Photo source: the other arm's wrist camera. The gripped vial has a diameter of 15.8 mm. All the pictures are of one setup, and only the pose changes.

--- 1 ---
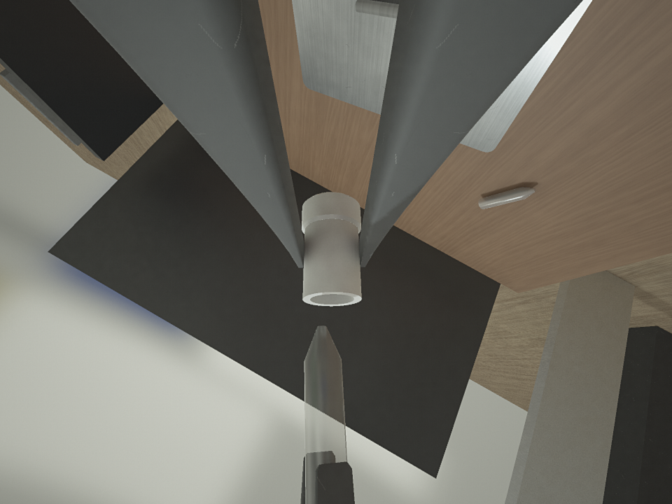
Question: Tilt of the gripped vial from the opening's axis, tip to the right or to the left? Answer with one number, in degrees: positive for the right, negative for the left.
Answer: -2
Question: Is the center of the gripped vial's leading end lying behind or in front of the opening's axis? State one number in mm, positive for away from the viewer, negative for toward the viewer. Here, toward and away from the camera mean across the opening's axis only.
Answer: 3.9

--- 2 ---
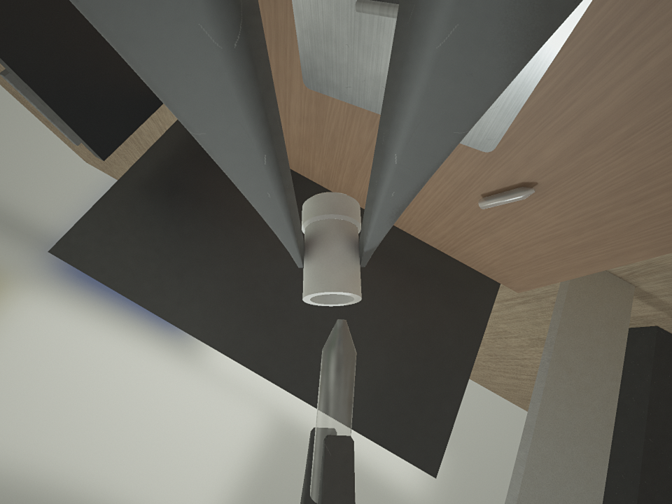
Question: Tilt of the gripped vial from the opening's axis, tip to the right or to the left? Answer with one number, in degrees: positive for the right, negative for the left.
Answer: 6
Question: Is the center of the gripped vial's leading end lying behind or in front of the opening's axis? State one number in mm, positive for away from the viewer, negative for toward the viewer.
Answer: 9.6
